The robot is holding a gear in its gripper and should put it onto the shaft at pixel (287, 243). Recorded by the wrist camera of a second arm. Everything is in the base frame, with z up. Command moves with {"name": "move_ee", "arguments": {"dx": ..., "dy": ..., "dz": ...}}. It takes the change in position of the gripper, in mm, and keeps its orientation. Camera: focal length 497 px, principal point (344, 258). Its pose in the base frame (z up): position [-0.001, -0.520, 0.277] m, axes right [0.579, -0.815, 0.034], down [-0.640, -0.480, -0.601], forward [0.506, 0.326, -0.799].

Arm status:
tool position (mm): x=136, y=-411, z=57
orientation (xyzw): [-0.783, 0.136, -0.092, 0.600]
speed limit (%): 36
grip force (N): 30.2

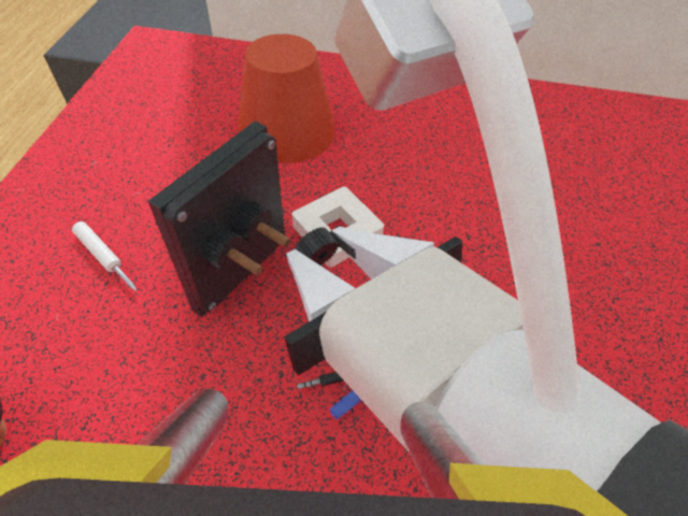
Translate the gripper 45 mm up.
{"name": "move_ee", "arguments": {"dx": 0, "dy": 0, "dz": 45}}
